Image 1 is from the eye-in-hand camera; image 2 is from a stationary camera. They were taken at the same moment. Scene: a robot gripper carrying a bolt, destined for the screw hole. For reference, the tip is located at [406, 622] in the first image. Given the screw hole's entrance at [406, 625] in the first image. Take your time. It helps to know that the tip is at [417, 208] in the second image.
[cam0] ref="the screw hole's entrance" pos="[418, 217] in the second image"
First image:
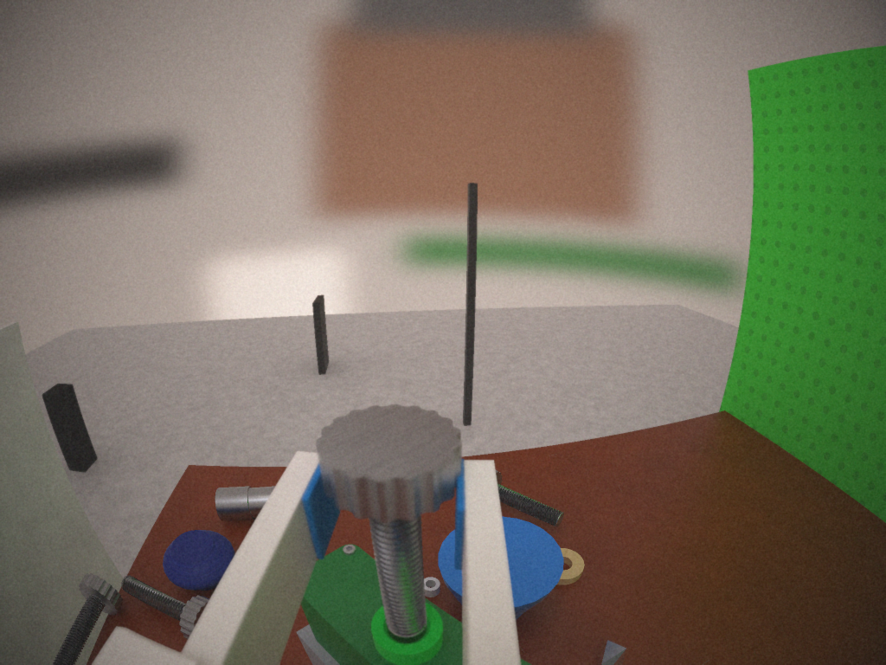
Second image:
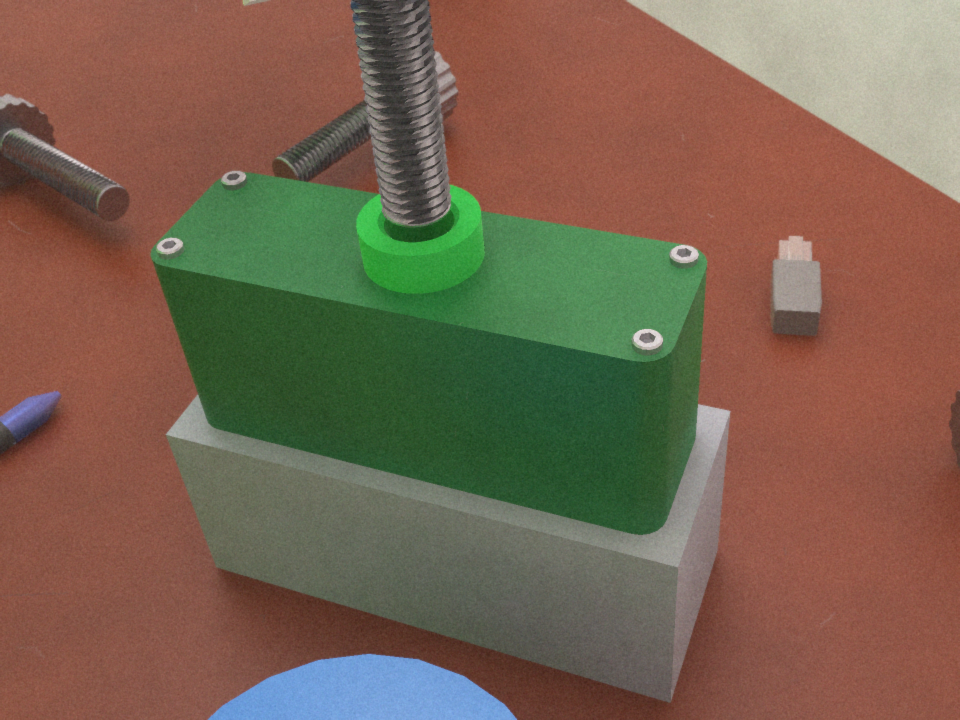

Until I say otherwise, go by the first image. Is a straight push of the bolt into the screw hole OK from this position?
Yes. It's lined up and straight, so guide it straight in.
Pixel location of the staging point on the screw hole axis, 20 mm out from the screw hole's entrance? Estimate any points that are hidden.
[403, 599]
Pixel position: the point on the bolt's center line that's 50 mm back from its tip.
[397, 541]
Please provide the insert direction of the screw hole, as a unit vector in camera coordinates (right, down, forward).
[-0.01, 0.96, 0.29]
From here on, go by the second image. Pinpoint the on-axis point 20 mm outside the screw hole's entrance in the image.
[407, 141]
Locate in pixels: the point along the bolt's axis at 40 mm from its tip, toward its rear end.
[395, 45]
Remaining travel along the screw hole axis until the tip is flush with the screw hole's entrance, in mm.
2.4 mm
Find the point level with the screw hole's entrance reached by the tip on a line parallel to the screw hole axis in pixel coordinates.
[418, 217]
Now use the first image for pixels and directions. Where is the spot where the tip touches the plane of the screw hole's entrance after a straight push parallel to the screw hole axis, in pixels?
[406, 625]
